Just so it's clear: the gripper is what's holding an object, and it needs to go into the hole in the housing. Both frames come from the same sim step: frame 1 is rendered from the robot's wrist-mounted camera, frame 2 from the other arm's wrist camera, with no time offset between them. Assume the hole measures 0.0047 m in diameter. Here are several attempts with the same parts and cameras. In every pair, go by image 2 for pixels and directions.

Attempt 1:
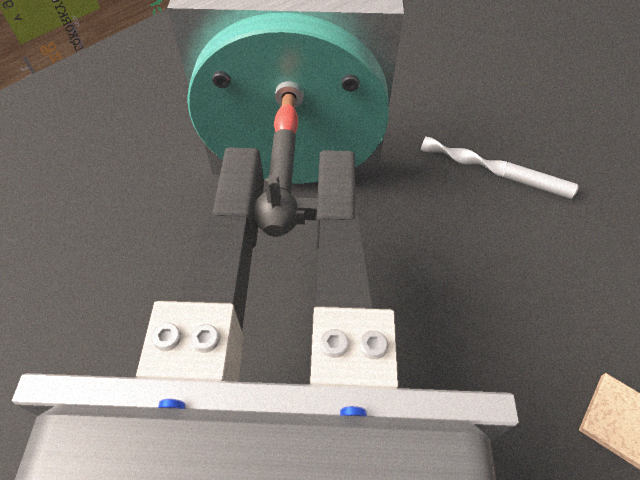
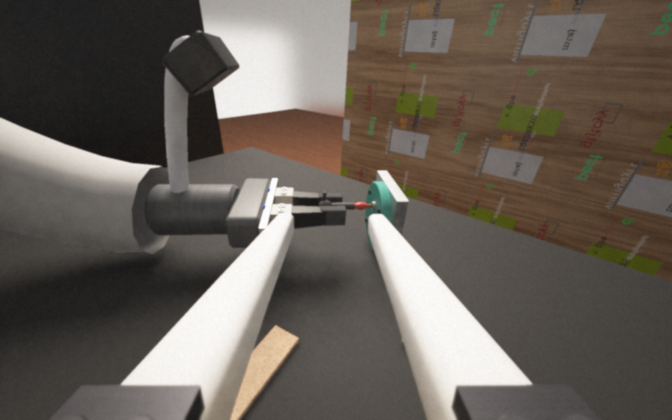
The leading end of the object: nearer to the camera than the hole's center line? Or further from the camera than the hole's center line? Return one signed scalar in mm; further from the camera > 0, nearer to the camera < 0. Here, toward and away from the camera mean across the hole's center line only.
0.0
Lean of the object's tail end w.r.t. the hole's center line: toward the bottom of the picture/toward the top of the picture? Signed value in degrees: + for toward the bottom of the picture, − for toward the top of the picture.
0

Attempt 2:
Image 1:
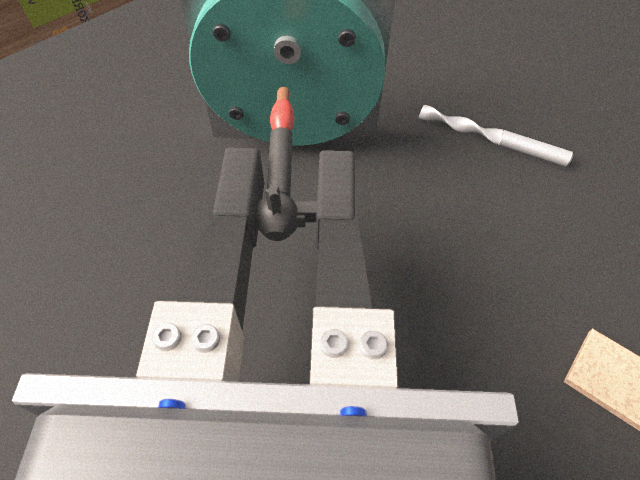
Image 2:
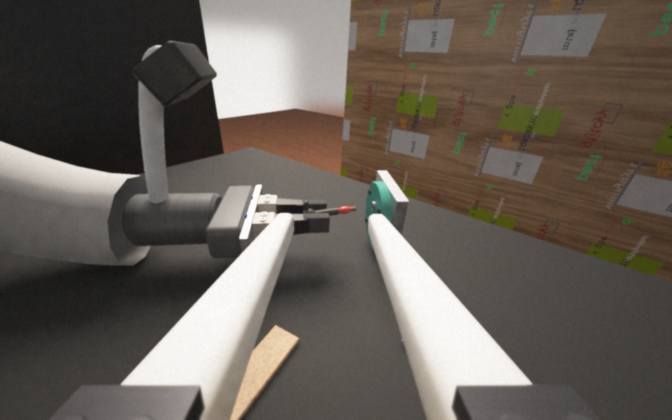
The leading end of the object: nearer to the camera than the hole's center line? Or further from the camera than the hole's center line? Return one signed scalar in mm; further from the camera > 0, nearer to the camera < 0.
0.9
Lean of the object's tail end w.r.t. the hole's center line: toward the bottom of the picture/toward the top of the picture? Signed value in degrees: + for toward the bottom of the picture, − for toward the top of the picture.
7

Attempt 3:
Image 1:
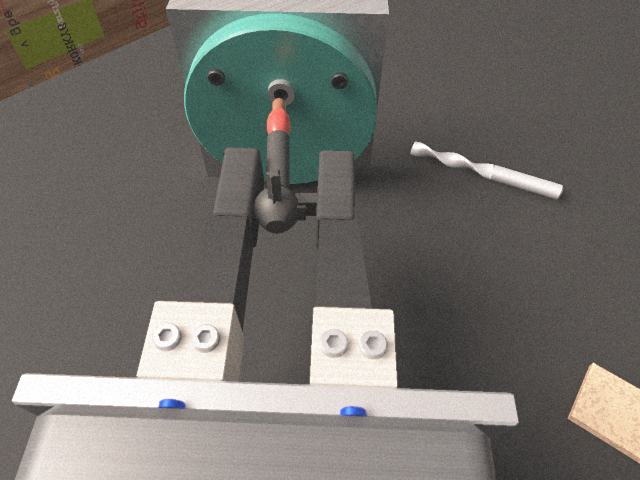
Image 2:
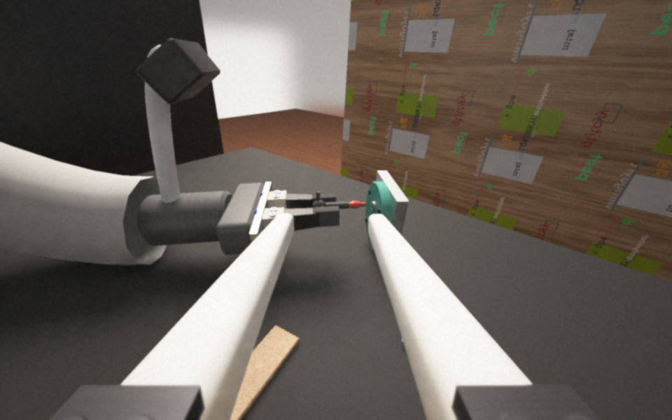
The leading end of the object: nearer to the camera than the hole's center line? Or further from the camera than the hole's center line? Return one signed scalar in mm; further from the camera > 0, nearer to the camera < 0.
-0.9
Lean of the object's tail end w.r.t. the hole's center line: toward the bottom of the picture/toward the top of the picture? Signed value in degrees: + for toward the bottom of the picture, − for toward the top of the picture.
2

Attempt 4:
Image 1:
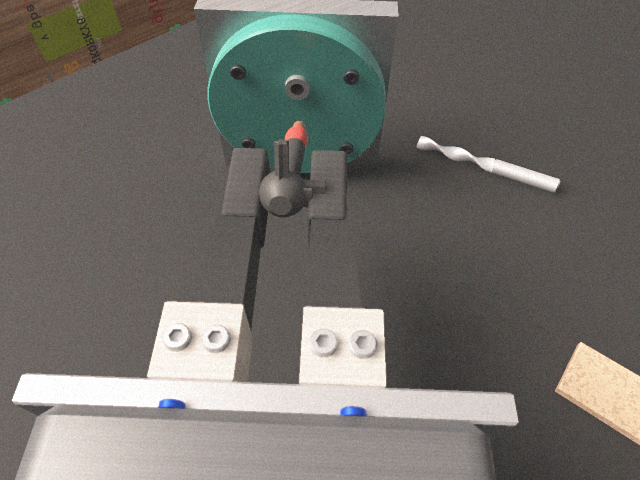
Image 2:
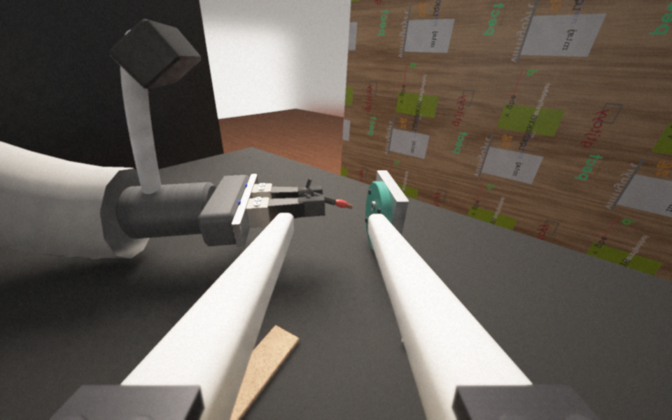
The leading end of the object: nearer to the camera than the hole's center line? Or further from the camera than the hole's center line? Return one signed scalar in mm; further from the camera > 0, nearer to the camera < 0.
-2.5
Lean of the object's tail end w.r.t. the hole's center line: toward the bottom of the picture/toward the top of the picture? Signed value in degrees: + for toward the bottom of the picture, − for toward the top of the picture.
-16

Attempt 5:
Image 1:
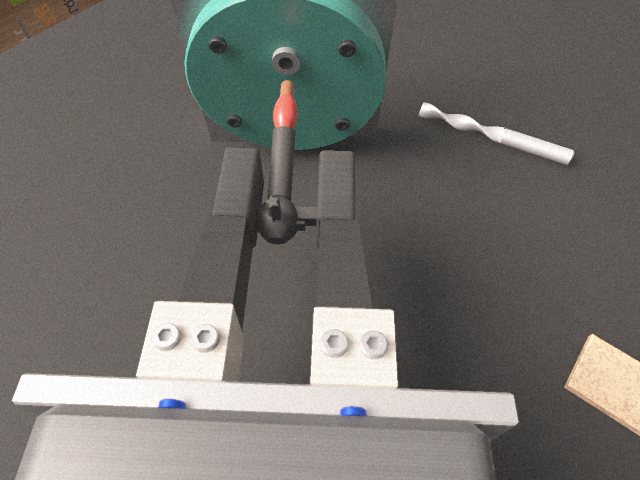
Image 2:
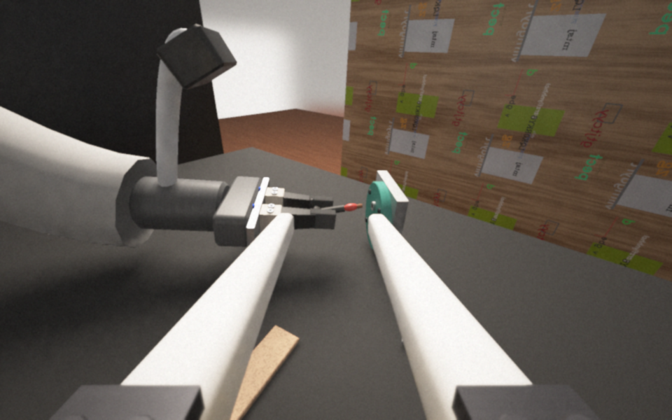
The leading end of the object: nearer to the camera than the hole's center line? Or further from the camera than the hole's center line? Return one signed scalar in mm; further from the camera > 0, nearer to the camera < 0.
-1.7
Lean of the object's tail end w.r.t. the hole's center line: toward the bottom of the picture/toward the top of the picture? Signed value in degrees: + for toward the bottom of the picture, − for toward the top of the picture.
8

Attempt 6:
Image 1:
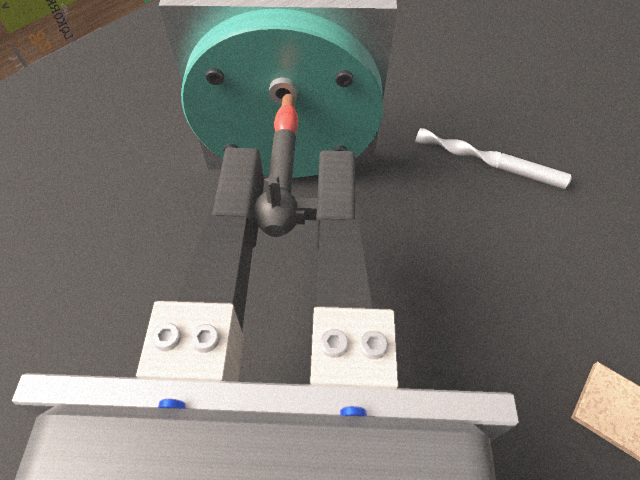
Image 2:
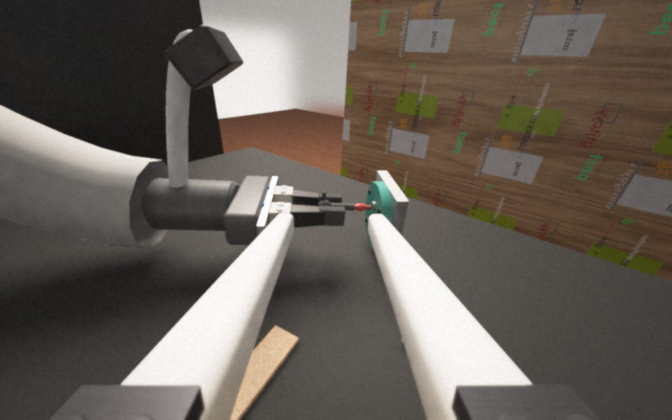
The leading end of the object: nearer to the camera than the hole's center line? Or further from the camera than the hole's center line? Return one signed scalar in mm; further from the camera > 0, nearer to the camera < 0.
-1.3
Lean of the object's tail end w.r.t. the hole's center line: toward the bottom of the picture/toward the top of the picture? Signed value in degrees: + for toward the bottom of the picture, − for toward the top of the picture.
-2
